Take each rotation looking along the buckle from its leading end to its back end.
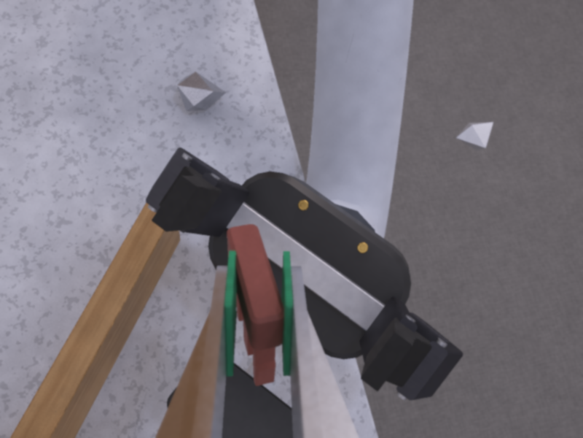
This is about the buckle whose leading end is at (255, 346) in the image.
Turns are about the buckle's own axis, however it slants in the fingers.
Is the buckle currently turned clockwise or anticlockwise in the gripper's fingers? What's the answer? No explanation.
Clockwise
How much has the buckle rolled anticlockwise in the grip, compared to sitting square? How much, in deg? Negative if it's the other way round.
-14
